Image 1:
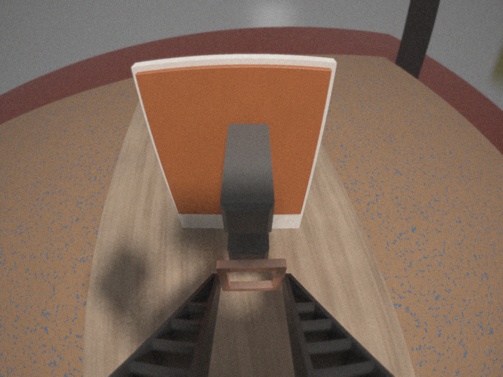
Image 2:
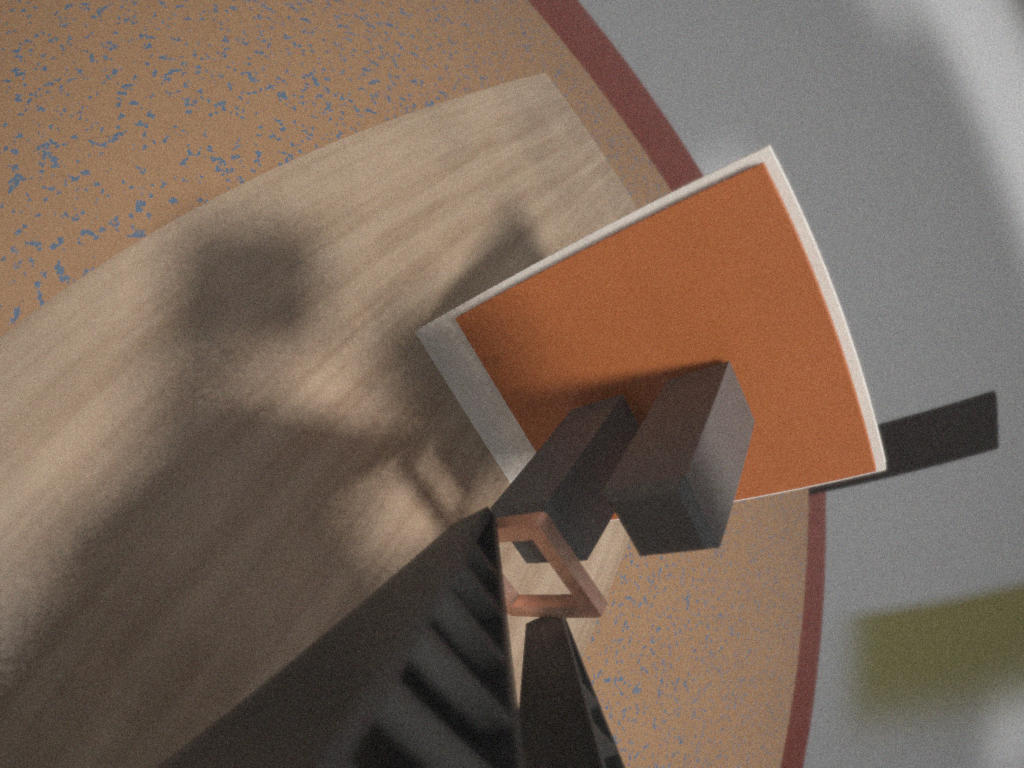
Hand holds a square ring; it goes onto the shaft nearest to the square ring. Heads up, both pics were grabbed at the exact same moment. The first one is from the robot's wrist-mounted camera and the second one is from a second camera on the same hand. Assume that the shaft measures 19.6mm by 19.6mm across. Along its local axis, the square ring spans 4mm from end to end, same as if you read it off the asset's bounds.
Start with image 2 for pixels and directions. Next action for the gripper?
Shift the square ring 2.5 mm to the left and 1.2 mm away from the viewer. Then slide it straight on.

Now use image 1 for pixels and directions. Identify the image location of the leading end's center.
[251, 272]

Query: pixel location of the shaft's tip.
[248, 261]

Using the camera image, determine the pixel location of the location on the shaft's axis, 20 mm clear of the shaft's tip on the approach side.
[248, 299]

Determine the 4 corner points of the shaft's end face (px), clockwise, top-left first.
[231, 254], [265, 254], [263, 267], [233, 267]

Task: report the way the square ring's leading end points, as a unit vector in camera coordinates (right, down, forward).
[-0.03, -0.74, 0.67]

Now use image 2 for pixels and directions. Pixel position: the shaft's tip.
[533, 539]

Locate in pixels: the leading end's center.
[529, 564]

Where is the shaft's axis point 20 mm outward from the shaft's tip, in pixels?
[490, 598]

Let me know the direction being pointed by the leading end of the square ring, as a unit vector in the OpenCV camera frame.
[0.47, -0.49, 0.73]

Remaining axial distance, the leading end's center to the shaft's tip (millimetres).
7.3 mm

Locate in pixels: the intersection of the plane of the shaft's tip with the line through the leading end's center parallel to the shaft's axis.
[543, 543]

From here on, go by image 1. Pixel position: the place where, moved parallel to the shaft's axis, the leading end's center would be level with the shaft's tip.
[251, 259]
